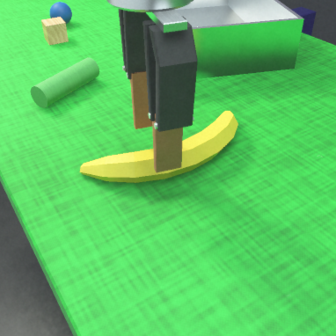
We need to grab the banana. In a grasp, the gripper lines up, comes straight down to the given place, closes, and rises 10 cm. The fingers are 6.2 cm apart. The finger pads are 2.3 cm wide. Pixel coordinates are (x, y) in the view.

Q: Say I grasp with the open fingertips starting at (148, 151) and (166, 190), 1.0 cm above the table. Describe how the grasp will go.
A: It's held firmly, and lifts cleanly.
